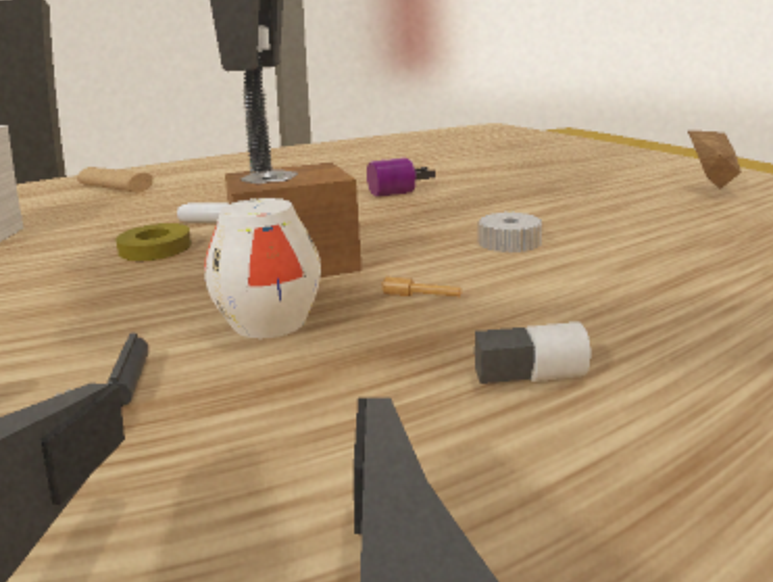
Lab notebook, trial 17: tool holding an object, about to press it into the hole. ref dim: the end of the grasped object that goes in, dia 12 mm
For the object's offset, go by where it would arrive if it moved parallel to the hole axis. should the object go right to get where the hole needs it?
yes
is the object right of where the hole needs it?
no
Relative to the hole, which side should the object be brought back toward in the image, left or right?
Right
